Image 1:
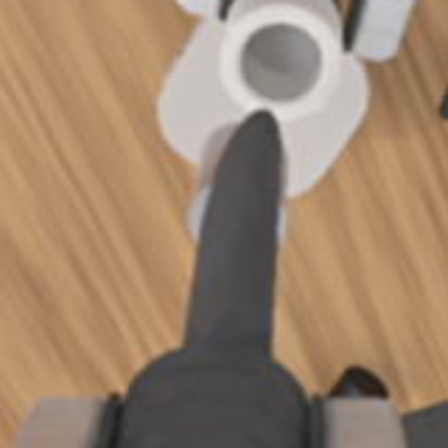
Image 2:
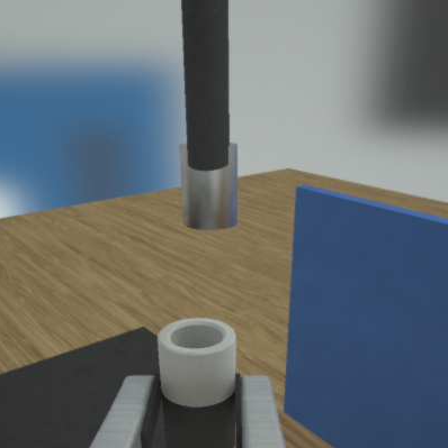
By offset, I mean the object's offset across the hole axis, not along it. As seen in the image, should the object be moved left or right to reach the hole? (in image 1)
Right
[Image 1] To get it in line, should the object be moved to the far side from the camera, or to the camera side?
To the camera side, 4 mm.
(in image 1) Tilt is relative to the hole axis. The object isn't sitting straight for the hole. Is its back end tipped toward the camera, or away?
Away
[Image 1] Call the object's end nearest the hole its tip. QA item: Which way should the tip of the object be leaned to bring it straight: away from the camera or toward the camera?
The tip should be leaned 3° away from the camera.
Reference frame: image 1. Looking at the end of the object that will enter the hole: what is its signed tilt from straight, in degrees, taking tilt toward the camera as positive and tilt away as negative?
3°
